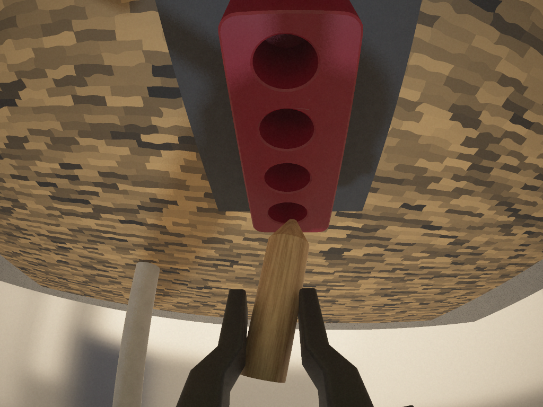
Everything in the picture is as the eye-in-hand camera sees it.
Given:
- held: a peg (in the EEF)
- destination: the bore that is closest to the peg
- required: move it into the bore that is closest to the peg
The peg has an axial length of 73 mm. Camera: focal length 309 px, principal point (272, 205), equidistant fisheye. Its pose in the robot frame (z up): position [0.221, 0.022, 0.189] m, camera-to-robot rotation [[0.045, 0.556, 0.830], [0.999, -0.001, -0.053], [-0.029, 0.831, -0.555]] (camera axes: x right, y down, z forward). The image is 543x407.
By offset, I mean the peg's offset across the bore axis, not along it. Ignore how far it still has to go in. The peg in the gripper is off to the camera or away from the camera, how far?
To the camera, 2.6 mm.
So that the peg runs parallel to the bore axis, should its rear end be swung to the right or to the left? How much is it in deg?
9.5 degrees right
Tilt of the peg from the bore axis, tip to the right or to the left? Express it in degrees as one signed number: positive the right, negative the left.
9.5
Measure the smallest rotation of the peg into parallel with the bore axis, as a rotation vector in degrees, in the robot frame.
[-10, -5, 0]
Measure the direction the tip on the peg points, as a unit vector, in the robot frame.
[-0.08, 0.16, -0.98]
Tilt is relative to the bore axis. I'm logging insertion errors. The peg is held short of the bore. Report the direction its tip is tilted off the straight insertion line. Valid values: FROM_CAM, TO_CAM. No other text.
TO_CAM
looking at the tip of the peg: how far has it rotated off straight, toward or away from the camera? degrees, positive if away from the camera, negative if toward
-4.6°
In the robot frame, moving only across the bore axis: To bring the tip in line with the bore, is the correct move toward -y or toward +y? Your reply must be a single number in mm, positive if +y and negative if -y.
-2.5
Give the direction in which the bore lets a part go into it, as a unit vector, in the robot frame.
[0.00, 0.00, -1.00]
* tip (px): (292, 220)
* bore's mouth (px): (287, 214)
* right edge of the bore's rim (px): (307, 214)
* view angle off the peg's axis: 64.0 degrees
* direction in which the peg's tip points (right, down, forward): [0.19, -0.86, 0.47]
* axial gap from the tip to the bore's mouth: 5.5 mm
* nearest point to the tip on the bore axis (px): (287, 223)
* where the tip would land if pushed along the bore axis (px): (292, 211)
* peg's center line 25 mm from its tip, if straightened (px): (292, 269)
